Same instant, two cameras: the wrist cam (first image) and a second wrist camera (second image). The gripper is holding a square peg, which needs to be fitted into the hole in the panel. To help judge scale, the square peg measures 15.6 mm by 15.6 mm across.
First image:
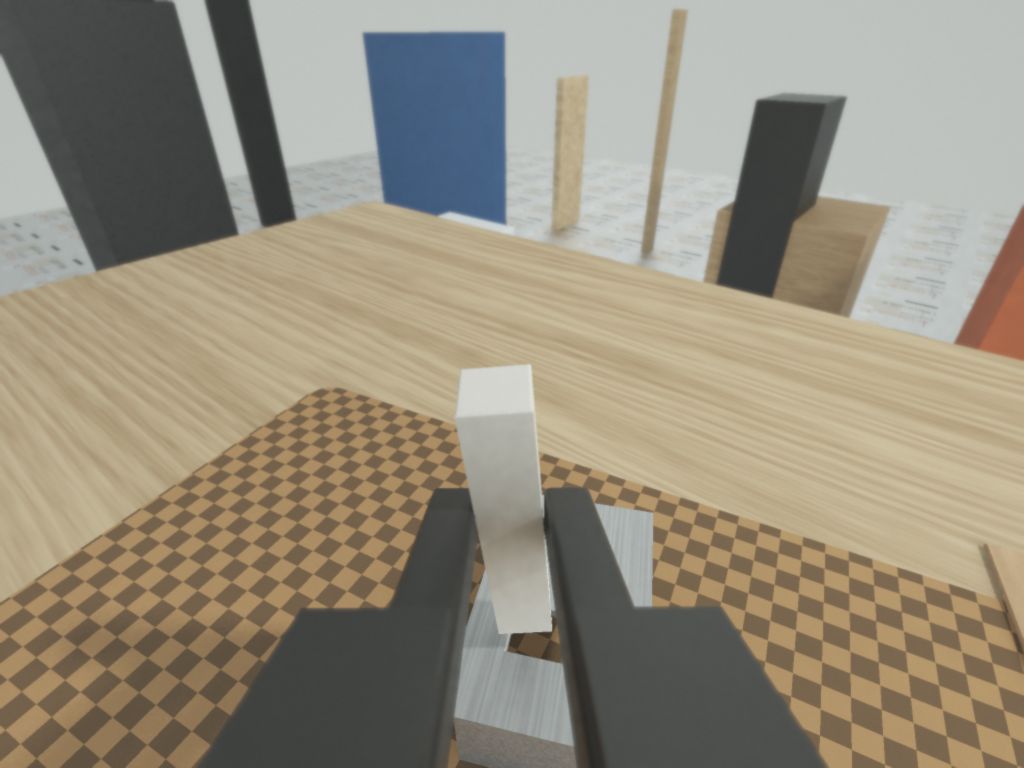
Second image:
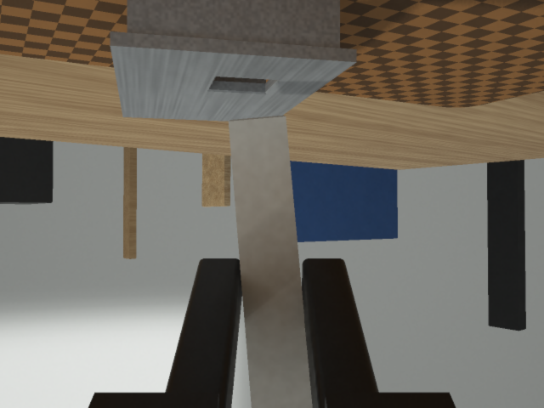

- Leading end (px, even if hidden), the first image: [524, 608]
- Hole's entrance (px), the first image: [538, 630]
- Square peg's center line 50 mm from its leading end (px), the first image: [510, 500]
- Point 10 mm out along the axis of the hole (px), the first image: [539, 611]
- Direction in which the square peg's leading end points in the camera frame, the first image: [0.09, 0.79, 0.61]
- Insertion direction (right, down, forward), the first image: [0.00, 0.84, 0.54]
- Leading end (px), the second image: [257, 124]
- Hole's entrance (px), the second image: [242, 85]
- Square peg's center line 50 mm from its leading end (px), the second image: [273, 301]
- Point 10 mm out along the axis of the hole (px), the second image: [242, 121]
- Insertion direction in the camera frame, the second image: [0.00, -1.00, 0.02]
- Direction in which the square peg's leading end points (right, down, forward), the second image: [-0.09, -0.99, 0.11]
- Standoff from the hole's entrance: 10.9 mm
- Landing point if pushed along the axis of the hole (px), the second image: [257, 86]
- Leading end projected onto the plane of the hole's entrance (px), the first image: [524, 629]
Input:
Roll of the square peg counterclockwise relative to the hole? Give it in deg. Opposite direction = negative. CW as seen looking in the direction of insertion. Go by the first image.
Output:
13
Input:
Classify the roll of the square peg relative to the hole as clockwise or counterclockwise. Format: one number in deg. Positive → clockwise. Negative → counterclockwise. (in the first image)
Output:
-13
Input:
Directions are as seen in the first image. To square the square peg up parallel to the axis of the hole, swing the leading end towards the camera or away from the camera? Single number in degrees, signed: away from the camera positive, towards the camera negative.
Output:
-5
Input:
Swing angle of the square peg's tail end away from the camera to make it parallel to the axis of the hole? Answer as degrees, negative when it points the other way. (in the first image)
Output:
5
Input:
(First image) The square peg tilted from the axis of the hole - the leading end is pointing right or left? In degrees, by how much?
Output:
Right, 5°
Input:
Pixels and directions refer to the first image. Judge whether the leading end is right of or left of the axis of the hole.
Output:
Left
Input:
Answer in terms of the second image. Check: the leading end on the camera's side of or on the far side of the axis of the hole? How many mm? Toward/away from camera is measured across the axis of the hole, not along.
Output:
Far side, 0.3 mm
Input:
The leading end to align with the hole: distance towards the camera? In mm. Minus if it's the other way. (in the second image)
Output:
0.3
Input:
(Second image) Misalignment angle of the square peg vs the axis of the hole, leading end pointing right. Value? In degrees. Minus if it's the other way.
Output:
-5
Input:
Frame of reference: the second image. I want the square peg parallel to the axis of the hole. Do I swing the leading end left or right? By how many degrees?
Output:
Right, 5°
